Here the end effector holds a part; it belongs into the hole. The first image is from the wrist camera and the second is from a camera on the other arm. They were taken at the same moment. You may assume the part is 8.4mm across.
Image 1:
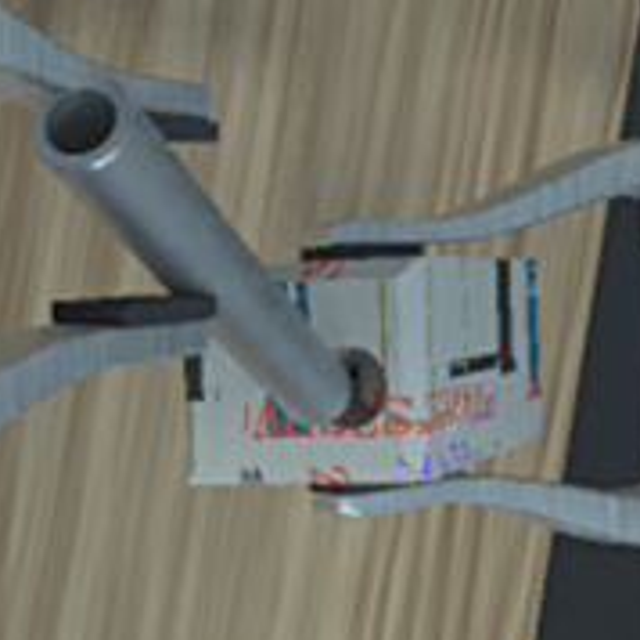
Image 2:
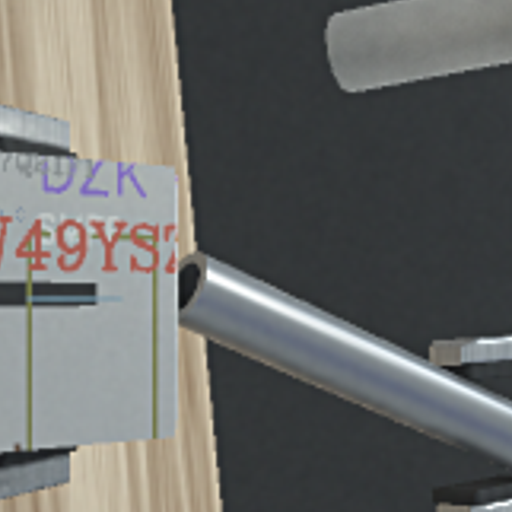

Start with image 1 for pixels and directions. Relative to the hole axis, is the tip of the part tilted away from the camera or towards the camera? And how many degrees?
away, 11°
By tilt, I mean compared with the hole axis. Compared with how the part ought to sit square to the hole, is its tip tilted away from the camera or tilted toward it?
Away from the camera
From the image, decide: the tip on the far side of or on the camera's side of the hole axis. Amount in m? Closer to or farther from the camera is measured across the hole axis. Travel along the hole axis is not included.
far side, 0.0013 m
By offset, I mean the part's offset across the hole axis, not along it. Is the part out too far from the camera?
Yes
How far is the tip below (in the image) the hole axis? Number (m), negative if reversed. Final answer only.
-0.0004
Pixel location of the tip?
[315, 391]
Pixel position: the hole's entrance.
[348, 388]
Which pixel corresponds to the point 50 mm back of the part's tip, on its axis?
[165, 218]
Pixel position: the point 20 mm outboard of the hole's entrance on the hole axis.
[279, 402]
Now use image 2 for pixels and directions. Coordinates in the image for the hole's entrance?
[140, 284]
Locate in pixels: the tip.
[184, 286]
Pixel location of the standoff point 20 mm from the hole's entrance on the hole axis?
[283, 285]
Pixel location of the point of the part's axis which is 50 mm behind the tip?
[497, 430]
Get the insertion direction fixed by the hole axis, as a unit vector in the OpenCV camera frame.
[-0.68, 0.00, -0.73]
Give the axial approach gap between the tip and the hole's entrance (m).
0.0068 m
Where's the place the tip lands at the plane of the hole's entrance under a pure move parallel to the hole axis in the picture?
[132, 286]
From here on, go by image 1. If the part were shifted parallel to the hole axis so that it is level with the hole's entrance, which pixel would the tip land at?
[338, 386]
